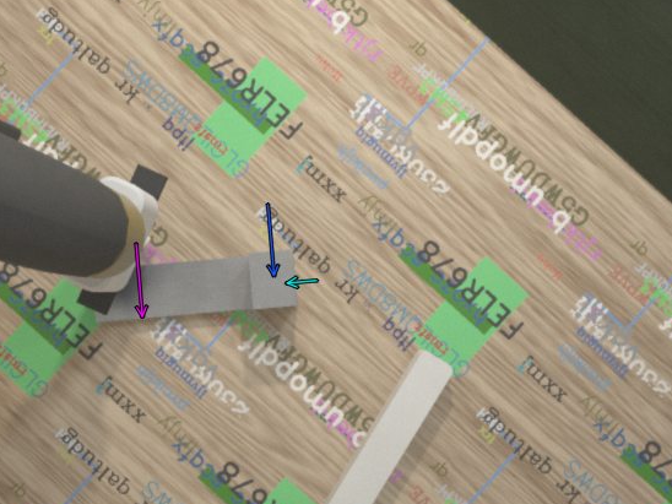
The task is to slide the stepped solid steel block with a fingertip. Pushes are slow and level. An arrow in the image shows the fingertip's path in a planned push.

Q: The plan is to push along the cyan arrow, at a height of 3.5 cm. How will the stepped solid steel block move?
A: It slides along with almost no turn.
